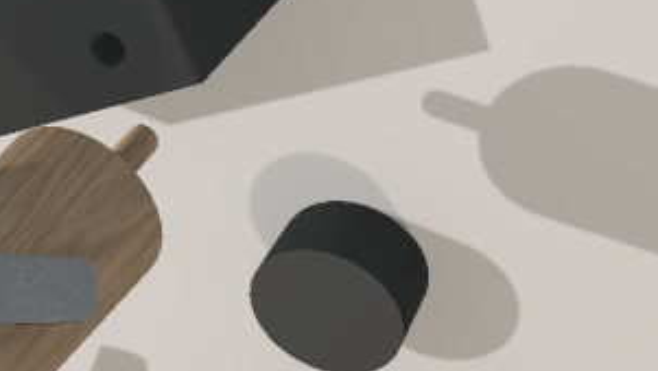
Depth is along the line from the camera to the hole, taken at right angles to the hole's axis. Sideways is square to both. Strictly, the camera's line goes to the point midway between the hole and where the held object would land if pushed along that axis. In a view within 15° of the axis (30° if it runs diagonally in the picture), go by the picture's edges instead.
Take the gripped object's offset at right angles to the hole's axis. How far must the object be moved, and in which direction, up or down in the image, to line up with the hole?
15.4 mm up
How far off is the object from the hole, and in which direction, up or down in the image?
15.4 mm down
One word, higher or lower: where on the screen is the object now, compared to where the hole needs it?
lower
